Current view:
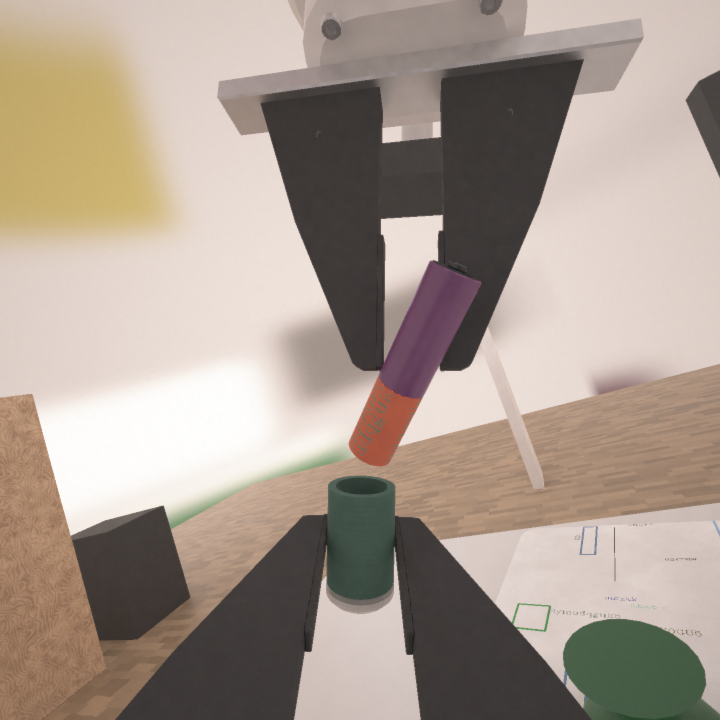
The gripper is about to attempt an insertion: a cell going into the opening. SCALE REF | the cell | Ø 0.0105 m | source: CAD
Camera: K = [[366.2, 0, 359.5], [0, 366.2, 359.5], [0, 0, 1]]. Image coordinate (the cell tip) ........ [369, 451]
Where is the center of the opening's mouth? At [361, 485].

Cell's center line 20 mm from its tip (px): [404, 378]
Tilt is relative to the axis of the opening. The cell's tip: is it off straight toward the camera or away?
Away, by 23°.
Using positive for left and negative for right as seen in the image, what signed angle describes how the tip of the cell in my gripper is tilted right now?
21°
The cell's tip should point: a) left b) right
b
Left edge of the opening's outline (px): [335, 484]
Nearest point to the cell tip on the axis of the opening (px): [362, 446]
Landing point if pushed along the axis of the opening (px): [368, 492]
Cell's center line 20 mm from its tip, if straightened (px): [370, 364]
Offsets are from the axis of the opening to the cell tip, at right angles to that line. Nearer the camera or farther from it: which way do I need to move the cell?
Farther from it.
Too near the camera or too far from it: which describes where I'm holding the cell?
Too near the camera.
